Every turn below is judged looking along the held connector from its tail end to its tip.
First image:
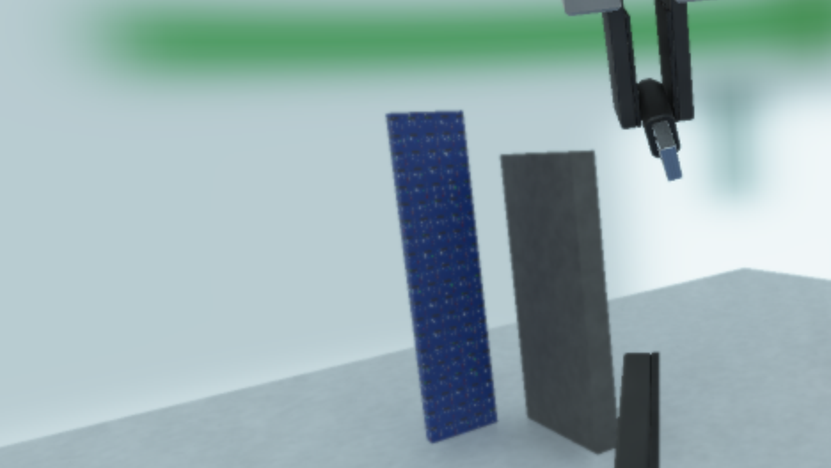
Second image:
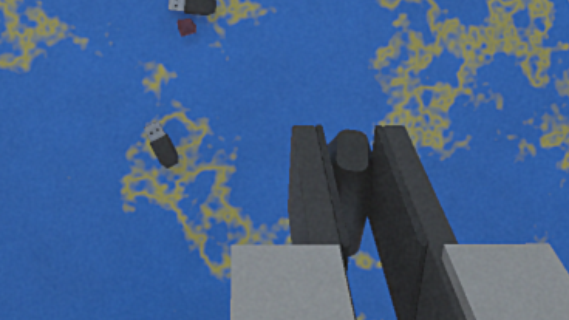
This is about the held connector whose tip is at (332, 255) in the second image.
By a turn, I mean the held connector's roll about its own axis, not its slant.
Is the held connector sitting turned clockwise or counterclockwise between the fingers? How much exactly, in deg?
Clockwise, 9°
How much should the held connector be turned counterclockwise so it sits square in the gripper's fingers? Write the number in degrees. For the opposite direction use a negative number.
9
